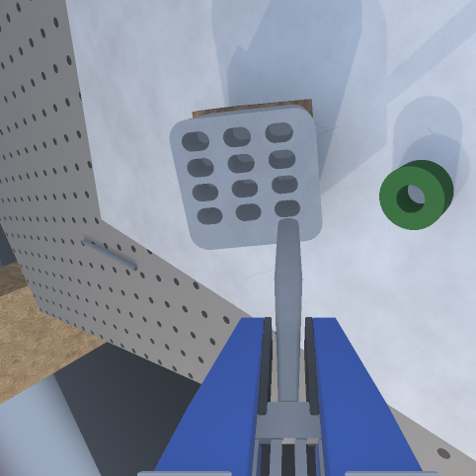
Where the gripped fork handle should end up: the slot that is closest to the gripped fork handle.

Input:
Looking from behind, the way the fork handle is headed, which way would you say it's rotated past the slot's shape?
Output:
Clockwise.
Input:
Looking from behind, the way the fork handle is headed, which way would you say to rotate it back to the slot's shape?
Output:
Counterclockwise.
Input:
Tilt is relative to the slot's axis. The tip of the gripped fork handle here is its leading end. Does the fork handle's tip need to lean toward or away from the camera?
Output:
It needs to lean away from the camera.
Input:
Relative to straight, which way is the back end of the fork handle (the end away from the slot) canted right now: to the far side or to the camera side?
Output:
Far side
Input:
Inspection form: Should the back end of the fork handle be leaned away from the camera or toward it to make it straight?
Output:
The back end should be leaned 3.6° toward the camera.
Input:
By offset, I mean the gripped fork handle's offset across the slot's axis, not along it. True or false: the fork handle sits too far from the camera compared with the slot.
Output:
True
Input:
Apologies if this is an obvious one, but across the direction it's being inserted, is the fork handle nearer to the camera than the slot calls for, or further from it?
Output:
further
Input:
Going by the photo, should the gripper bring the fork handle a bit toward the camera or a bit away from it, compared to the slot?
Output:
A bit toward the camera, 4.5 mm.
